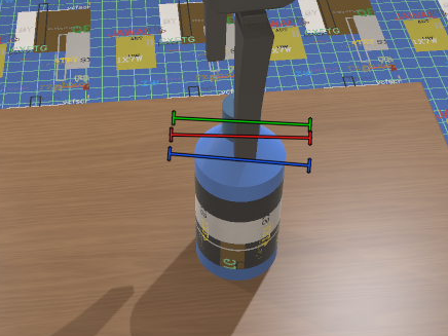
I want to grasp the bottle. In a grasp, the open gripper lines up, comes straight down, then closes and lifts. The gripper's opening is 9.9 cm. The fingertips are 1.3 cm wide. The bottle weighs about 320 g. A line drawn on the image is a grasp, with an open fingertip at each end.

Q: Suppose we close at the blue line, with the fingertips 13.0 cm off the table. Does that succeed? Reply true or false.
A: false
